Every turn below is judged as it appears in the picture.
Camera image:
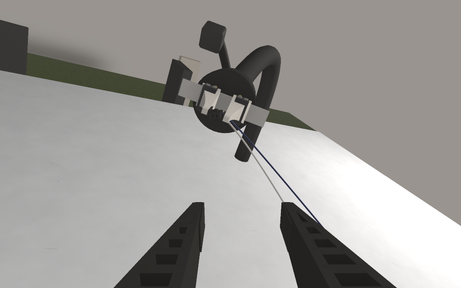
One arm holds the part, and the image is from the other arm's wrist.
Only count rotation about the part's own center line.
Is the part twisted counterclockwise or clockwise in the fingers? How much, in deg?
18° counterclockwise
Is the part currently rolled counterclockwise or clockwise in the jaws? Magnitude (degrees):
18° counterclockwise
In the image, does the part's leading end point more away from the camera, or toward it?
toward
